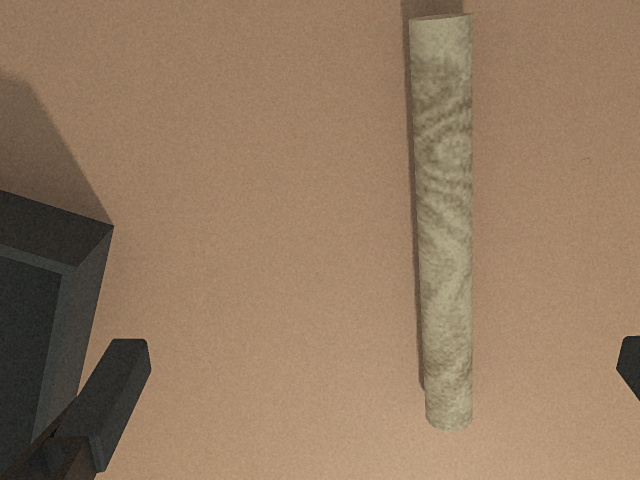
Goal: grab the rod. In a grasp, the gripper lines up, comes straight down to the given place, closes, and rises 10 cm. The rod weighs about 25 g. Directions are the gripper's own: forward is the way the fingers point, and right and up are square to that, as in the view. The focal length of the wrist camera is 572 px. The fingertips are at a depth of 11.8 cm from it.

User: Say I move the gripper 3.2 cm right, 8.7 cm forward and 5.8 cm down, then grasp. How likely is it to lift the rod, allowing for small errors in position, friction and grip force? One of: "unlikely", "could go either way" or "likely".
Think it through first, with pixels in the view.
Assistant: Open fingertips: (317, 345) and (568, 344)
Their height above the table: 0.8 cm
Way in: clear.
The fingers overlap it by 1.1 cm from their tips.
Width at the pads: 1.8 cm
Once gripped, the pads press on it head-on.
Weight: about 25 g
Center of mass: (445, 246), 4.3 cm horizontally from the middle of where it's gripped
The pads can hold that.
Answer: likely
